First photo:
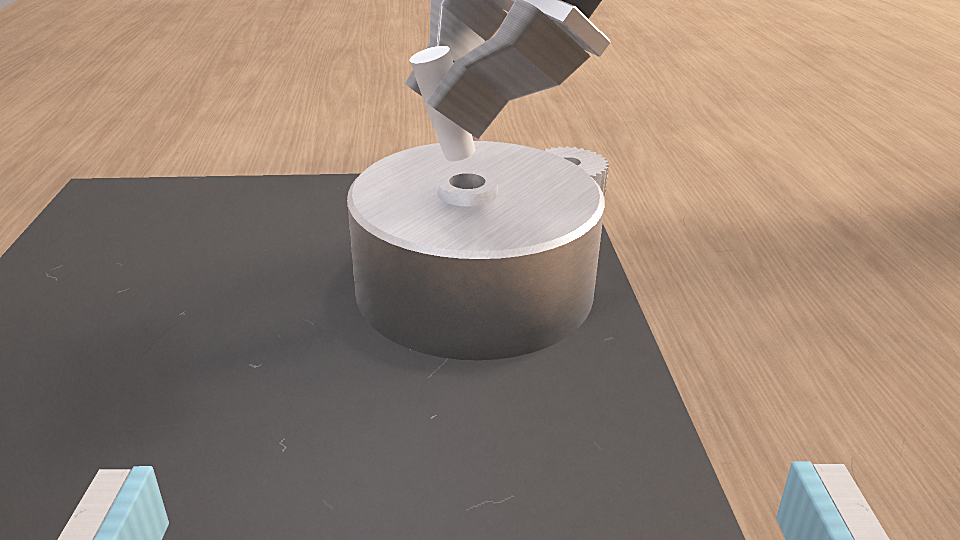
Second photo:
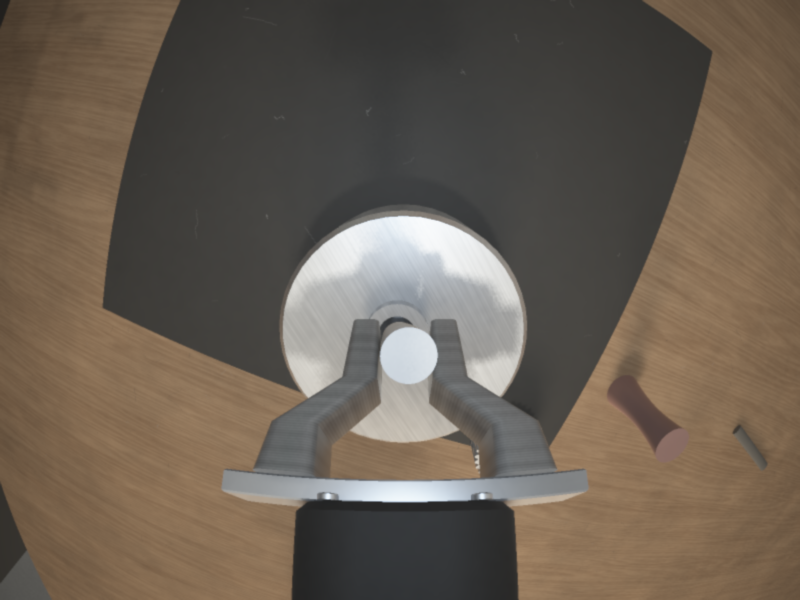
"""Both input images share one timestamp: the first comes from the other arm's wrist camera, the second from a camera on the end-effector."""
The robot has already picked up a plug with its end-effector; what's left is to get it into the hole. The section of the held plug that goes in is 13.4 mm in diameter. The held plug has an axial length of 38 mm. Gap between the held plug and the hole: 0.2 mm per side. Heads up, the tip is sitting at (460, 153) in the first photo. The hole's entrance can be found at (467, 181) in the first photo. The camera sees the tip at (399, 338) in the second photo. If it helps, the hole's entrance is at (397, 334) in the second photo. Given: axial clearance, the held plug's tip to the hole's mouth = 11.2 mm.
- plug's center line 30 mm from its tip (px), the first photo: (436, 76)
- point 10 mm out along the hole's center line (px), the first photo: (467, 156)
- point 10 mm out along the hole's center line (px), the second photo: (396, 344)
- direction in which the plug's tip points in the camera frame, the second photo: [-0.08, -0.01, 1.00]
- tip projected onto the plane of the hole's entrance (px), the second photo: (399, 327)
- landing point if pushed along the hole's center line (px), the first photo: (460, 181)

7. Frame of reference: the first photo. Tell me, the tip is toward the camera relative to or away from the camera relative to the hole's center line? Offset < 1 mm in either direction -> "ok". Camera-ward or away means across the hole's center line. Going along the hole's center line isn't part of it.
ok

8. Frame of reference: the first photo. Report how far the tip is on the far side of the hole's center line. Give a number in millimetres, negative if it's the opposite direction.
-0.2

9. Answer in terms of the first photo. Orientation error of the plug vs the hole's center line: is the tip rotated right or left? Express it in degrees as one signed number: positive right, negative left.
16

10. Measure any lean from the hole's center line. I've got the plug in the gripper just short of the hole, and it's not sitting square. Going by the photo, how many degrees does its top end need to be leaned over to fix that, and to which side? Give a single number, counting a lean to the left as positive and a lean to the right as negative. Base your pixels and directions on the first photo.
-16°

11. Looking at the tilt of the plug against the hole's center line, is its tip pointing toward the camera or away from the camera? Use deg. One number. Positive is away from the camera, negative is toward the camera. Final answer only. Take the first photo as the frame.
2

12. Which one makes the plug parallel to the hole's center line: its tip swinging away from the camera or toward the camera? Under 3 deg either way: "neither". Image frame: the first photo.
neither
